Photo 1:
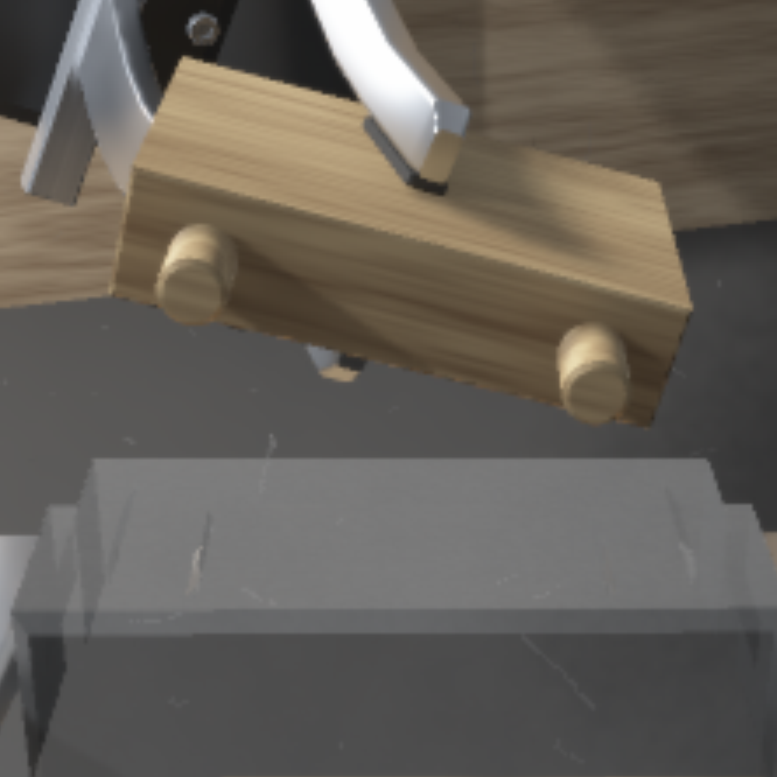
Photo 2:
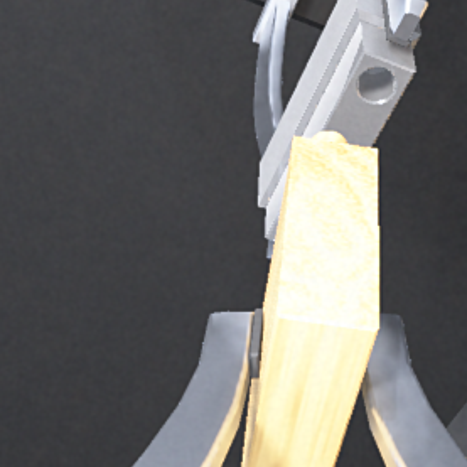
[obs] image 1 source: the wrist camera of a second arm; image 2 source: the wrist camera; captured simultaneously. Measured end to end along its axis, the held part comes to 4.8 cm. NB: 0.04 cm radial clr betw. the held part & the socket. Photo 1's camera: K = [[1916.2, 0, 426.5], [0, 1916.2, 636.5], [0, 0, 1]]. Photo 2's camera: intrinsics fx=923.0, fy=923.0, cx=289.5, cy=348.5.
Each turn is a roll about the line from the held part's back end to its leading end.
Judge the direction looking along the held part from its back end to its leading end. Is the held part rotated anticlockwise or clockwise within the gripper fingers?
Clockwise

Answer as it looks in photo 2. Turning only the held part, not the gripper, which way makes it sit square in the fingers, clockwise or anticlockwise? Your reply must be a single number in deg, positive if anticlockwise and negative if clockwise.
9

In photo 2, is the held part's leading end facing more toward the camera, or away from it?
Away

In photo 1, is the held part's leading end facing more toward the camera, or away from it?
Toward
